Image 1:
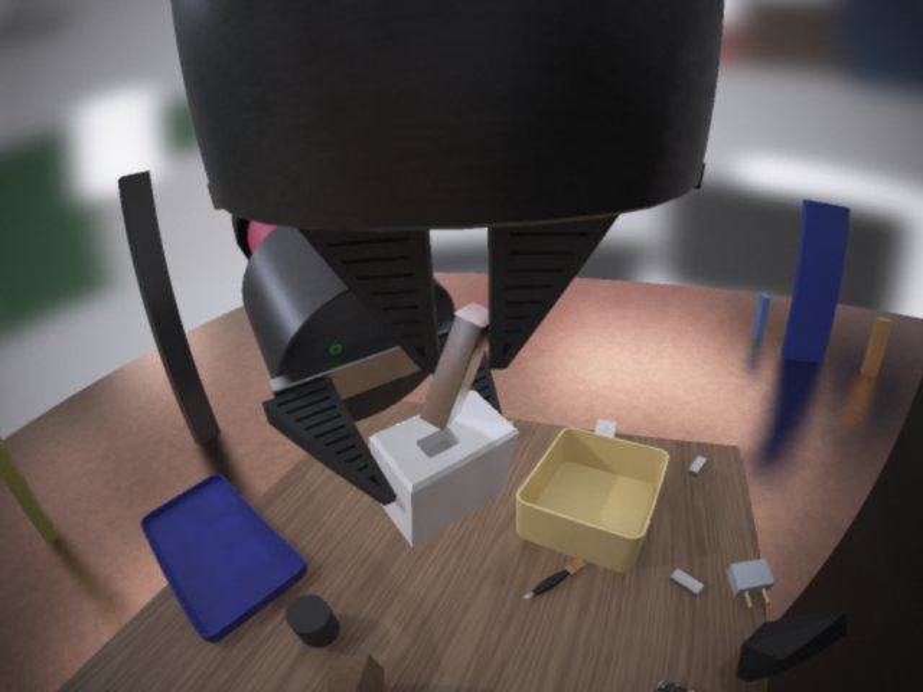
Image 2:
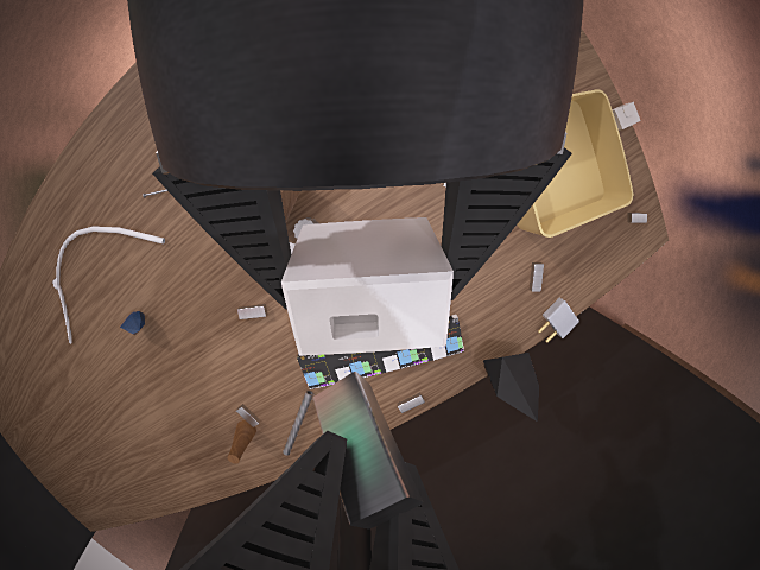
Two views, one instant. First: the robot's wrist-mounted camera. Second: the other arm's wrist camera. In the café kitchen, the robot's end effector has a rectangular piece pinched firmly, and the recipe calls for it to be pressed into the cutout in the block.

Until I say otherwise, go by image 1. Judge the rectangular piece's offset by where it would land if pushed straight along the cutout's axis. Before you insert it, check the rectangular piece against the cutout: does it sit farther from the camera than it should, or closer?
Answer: Closer
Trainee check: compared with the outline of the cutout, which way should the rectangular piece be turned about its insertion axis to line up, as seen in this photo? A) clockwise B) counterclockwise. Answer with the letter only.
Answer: A
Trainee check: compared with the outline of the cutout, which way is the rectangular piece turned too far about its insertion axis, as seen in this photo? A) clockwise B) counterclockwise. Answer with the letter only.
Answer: B
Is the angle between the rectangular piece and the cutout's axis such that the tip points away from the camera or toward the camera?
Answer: toward
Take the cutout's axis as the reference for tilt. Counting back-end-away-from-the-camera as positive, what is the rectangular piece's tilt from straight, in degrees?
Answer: 10 degrees
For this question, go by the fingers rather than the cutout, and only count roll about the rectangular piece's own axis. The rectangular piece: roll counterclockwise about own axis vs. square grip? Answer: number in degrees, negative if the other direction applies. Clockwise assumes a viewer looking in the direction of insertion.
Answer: -25
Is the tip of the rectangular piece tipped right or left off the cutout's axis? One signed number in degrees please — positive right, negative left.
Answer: -13
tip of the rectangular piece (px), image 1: [440, 414]
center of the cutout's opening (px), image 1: [438, 441]
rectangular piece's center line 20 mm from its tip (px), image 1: [463, 353]
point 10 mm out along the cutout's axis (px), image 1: [440, 420]
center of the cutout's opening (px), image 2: [354, 327]
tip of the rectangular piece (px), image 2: [342, 392]
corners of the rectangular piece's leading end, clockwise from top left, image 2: [311, 398], [355, 370], [371, 386], [330, 411]
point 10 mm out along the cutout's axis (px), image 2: [354, 353]
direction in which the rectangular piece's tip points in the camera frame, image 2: [-0.32, -0.50, 0.80]
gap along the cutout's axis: 18.5 mm
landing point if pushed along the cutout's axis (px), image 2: [344, 339]
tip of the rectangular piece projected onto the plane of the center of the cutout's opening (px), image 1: [437, 454]
